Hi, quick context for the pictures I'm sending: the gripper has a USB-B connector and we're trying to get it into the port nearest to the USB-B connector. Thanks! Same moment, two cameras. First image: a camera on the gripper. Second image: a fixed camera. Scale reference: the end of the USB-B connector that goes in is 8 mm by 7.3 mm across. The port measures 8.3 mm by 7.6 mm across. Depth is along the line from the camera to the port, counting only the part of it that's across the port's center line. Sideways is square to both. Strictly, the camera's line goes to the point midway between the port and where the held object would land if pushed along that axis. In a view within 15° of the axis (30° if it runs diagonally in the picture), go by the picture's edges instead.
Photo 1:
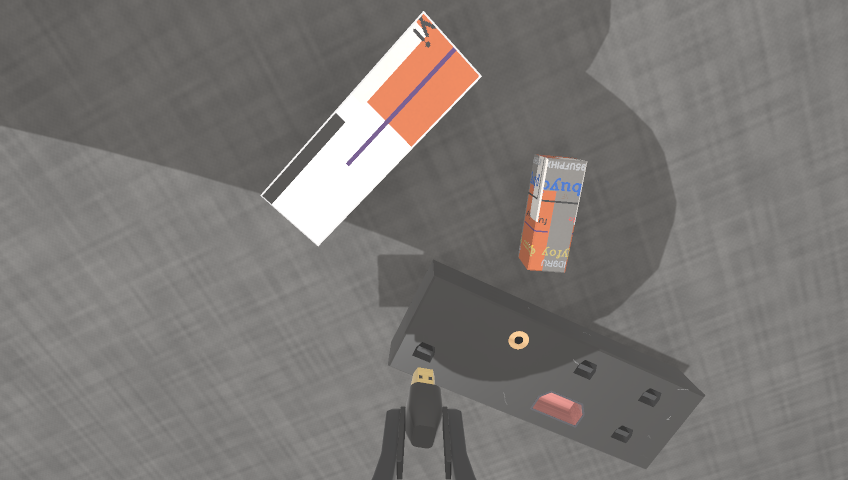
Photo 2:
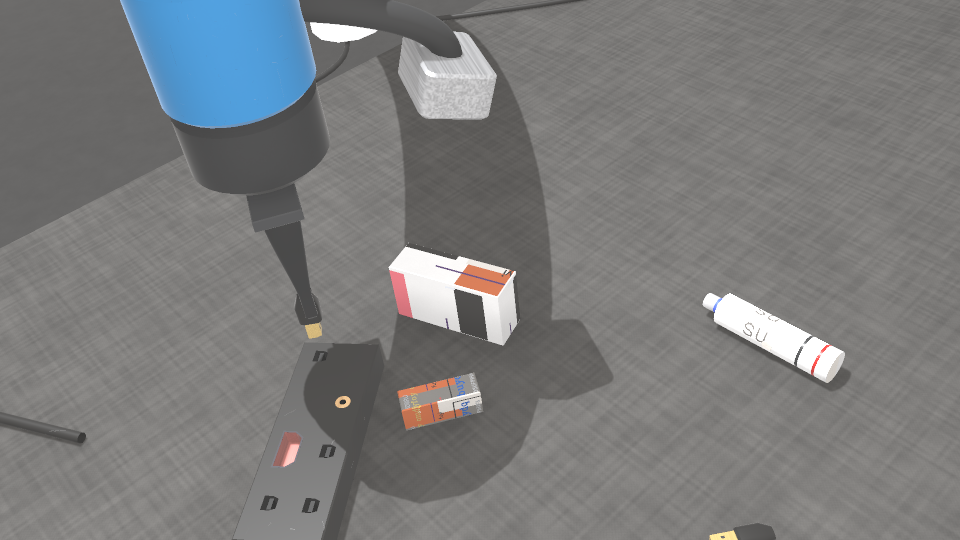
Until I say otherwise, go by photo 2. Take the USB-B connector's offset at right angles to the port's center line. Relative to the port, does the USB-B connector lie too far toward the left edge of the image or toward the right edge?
It lies too far toward the right edge.
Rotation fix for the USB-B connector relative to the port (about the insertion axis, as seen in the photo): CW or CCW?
CW
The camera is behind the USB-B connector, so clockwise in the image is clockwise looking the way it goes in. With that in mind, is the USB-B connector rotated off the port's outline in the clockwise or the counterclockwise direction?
It's rotated off in the counterclockwise direction.
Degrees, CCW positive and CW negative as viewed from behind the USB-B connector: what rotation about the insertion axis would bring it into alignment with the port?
-14.3°
